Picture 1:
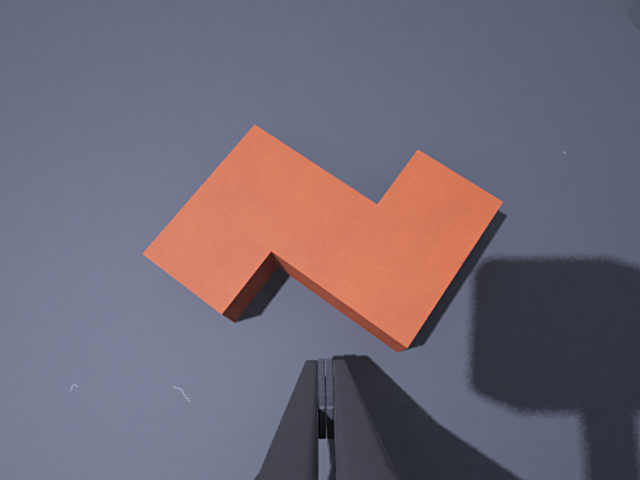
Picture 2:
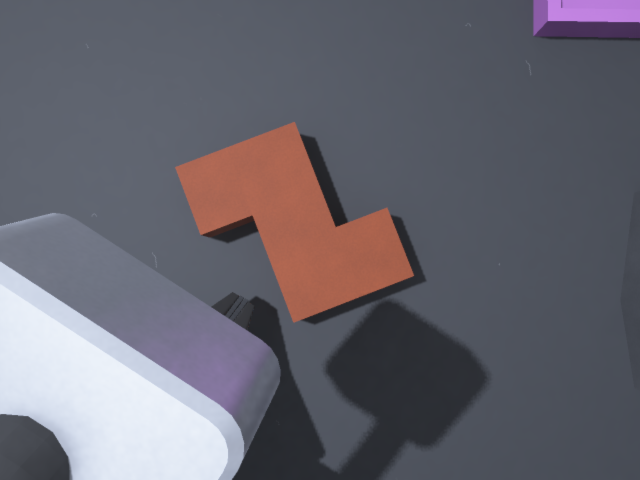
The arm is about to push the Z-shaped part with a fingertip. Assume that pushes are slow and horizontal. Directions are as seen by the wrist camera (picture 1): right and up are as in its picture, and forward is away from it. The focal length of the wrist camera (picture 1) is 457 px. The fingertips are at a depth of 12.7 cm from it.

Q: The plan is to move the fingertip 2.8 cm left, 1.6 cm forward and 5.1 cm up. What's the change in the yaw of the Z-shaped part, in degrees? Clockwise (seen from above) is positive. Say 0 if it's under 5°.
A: 31

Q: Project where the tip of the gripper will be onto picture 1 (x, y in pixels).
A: (234, 196)

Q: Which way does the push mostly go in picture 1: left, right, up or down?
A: up
